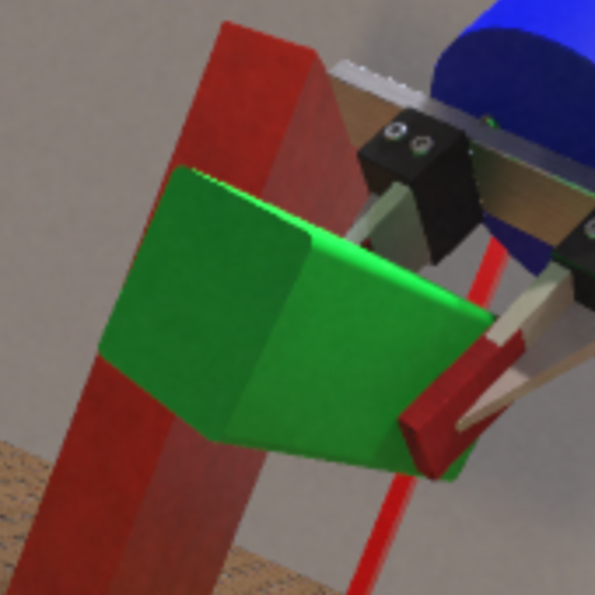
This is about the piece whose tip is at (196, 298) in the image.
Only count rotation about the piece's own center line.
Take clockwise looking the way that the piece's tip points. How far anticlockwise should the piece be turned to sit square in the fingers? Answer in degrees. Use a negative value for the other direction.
2

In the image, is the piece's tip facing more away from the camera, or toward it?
toward

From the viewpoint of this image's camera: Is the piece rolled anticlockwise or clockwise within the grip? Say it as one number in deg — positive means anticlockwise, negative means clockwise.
2

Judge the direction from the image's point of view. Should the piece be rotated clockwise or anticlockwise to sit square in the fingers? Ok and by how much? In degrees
2° clockwise
